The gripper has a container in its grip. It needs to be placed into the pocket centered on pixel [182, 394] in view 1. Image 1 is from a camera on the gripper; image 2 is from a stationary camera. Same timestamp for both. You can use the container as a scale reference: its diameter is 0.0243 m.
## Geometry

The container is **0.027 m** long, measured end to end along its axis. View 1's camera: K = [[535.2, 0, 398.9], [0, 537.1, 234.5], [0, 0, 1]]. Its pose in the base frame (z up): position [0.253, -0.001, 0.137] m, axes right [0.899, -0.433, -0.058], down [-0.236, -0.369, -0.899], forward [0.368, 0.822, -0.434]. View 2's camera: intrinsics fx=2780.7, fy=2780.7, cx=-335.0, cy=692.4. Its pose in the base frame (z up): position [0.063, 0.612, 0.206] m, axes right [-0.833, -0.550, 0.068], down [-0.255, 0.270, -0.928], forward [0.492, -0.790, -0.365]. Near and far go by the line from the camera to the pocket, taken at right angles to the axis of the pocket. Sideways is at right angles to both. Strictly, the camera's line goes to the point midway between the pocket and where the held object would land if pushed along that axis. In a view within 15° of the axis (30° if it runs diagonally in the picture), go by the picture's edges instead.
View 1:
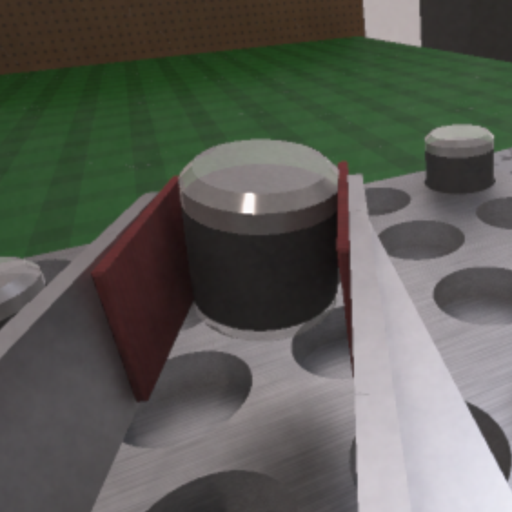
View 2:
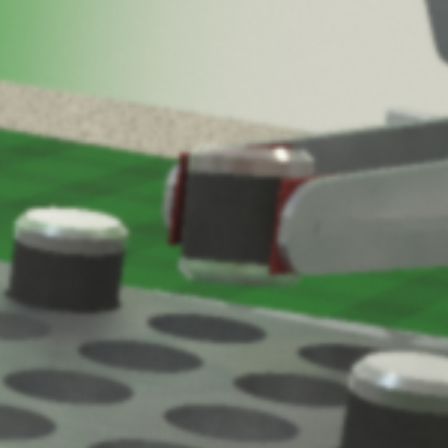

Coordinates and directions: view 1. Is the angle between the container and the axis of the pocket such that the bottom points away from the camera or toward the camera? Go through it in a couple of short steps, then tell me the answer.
If it were straight, the container would be seen about 59° from end-on
It's seen about 52° from end-on
Its top leans 59 - 52 = 7° toward the camera, so its bottom points away from the camera
=> away
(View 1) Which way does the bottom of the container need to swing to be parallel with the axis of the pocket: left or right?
right
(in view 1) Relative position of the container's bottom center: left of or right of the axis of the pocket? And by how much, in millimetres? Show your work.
Bottom at [268, 302], pocket at [182, 394]
Gap along the axis ≈ 17.7 mm
Pushed straight in, it lands at [283, 380]
Its miss has a component of 101.1 px right
Scale that way ≈ 5.61 px/mm
Offset = 101.1 / 5.61 = 18.0 mm
=> right, 18.0 mm
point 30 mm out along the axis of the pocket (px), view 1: [140, 253]
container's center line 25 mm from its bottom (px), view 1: [263, 173]
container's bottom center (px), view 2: [239, 281]
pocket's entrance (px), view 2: [298, 389]
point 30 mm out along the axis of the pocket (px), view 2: [321, 241]
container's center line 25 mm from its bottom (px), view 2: [252, 155]
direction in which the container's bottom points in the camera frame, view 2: [-0.06, 0.98, 0.20]
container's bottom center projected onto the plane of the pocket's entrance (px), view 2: [226, 366]
